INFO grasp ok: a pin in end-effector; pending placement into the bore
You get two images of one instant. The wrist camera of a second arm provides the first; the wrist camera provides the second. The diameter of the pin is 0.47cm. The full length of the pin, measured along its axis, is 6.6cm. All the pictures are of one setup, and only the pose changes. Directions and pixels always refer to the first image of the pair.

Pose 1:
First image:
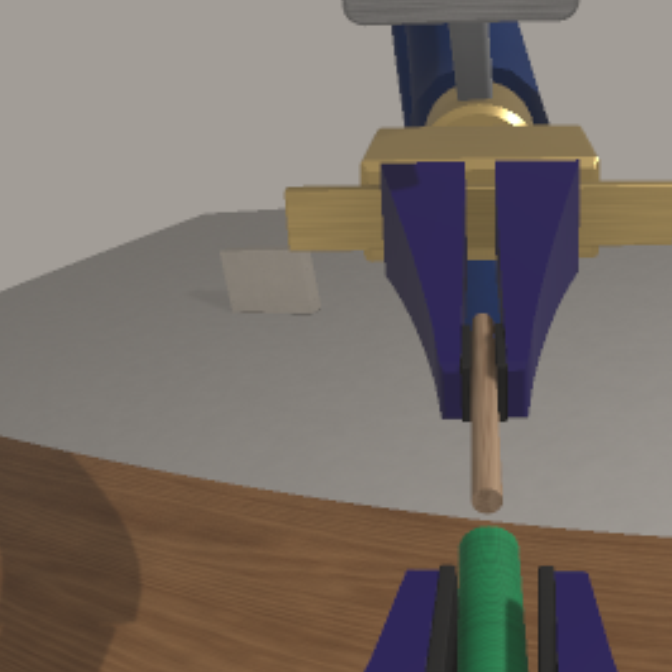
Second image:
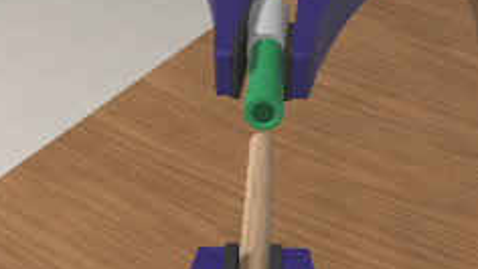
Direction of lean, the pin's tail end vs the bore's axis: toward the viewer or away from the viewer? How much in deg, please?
0°
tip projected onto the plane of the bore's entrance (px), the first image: x=488, y=549

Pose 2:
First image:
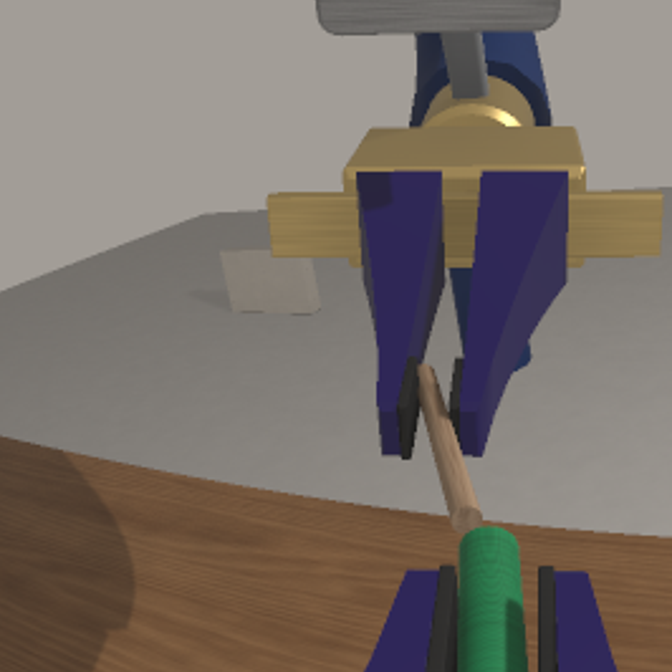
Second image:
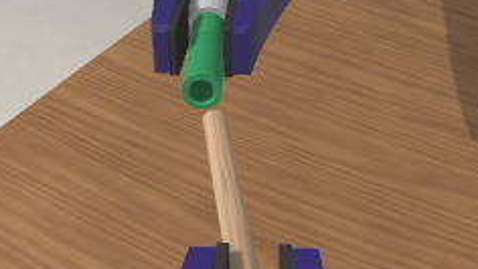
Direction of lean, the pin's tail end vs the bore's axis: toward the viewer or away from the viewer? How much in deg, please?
away, 8°
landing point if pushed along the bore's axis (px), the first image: x=467, y=556

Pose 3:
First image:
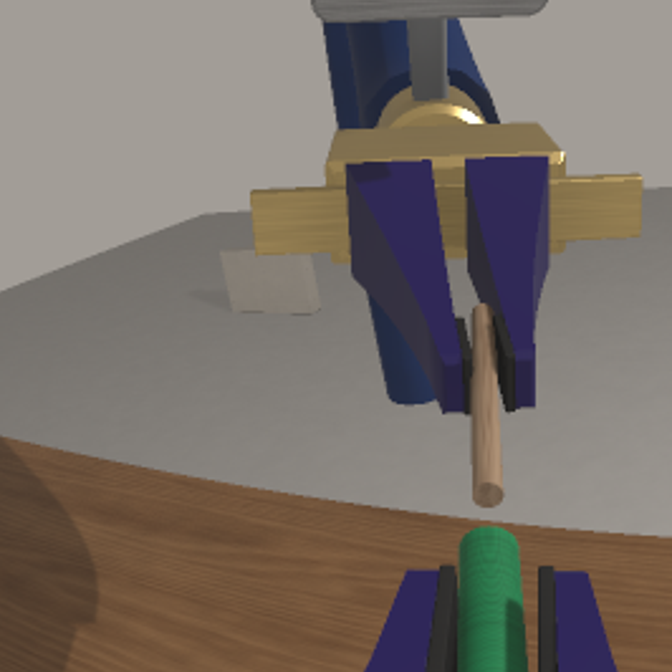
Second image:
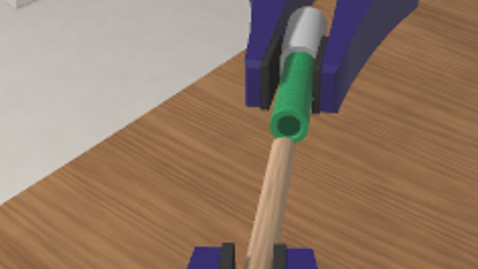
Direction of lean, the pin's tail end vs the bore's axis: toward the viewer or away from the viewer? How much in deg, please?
toward, 1°
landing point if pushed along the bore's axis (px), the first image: x=489, y=540

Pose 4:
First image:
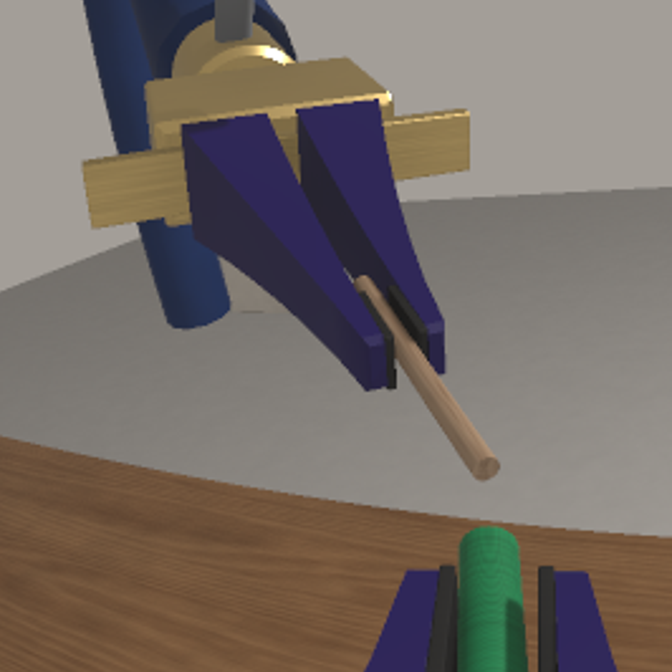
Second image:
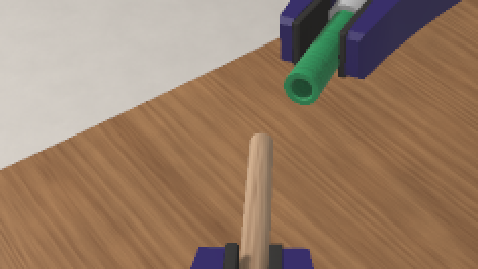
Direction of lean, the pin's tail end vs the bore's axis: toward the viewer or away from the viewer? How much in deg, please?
toward, 7°
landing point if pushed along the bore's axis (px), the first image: x=488, y=549

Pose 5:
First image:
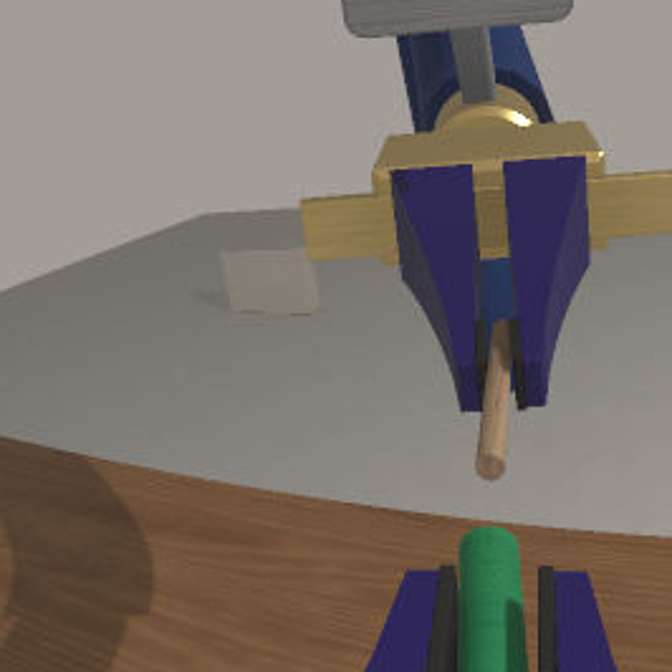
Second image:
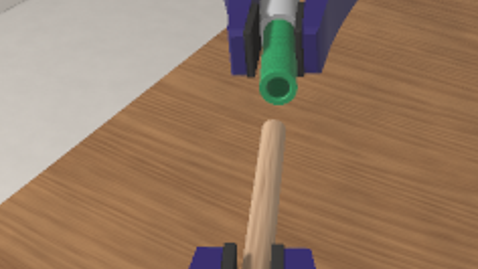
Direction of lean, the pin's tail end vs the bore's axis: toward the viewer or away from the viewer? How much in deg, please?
away, 5°
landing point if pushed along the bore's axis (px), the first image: x=492, y=544

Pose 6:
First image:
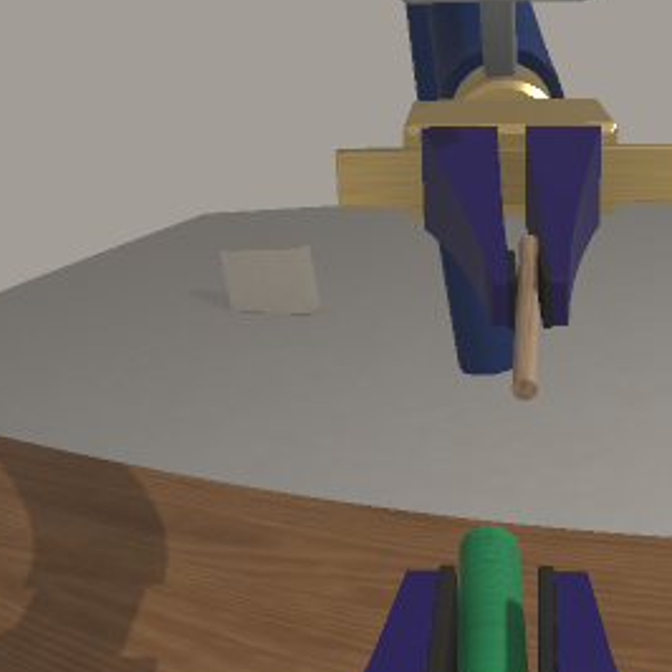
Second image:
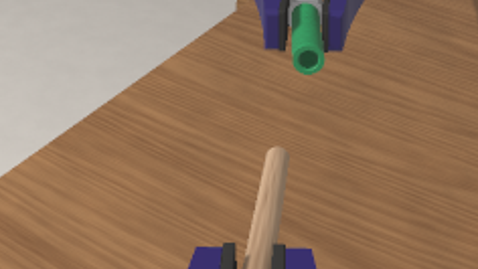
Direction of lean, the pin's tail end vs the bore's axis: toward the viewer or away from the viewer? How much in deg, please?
toward, 5°
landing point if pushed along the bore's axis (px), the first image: x=542, y=547
